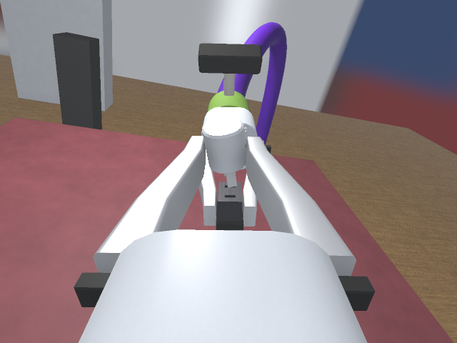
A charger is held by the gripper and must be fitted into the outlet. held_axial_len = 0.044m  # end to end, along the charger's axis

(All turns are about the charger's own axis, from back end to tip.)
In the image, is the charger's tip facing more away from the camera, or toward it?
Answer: Away
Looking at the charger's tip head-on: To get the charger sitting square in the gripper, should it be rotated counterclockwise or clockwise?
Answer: Counterclockwise
